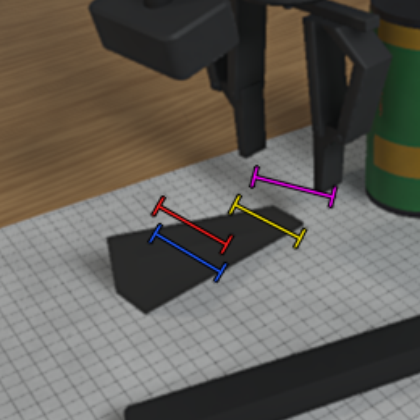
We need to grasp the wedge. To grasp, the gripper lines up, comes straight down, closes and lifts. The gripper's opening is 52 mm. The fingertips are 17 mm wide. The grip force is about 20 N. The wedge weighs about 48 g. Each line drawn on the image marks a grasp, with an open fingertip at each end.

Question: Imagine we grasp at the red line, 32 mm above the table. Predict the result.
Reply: The fingers miss it, and close on air.
